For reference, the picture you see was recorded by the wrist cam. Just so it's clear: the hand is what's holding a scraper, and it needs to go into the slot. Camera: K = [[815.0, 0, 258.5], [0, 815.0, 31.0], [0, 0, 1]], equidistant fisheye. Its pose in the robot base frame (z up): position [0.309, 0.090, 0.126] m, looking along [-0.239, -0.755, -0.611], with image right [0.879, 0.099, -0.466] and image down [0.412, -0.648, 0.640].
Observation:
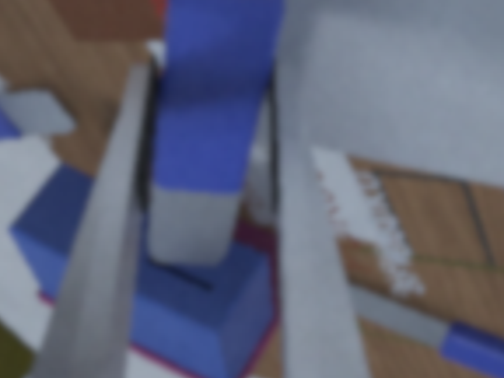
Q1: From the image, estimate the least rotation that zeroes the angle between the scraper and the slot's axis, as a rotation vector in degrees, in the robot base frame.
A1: [4, 1, 11]
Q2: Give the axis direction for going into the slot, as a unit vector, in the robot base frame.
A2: [0.17, -0.99, 0.00]
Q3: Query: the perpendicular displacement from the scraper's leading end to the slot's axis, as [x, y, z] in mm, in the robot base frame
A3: [-2.9, -0.5, 0.2]
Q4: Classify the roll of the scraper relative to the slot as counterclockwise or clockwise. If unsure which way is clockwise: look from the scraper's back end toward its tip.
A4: counterclockwise
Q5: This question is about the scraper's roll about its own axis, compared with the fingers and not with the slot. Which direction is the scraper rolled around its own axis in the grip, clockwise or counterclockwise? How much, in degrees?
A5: 0.1 degrees counterclockwise
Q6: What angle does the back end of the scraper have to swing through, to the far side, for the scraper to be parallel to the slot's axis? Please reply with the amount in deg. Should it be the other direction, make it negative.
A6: 5.0
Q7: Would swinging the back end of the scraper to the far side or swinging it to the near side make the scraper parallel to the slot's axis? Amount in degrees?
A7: 5.0 degrees to the far side
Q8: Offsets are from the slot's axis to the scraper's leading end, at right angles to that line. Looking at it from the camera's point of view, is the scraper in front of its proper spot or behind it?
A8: front
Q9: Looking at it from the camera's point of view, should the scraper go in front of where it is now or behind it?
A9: behind
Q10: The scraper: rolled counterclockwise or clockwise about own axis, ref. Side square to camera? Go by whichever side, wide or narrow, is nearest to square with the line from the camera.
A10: counterclockwise
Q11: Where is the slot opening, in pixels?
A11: (179, 273)
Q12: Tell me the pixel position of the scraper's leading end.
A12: (185, 262)
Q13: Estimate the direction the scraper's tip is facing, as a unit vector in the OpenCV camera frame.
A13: [-0.14, 0.68, 0.72]
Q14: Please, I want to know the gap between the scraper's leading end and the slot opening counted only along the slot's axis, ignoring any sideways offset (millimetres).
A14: 8.7
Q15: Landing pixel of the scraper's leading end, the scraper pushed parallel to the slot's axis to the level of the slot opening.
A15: (189, 277)
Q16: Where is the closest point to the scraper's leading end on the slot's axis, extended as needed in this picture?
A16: (175, 258)
